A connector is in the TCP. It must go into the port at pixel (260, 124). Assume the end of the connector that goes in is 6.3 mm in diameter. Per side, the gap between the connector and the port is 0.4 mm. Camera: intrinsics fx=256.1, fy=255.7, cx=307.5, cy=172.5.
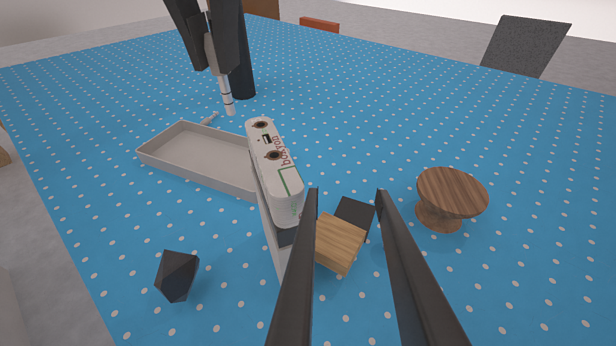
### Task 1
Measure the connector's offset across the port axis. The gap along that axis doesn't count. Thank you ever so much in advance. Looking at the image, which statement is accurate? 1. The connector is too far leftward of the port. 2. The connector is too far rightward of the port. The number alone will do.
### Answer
1
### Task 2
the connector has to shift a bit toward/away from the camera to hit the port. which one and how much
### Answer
away, 9.1 mm
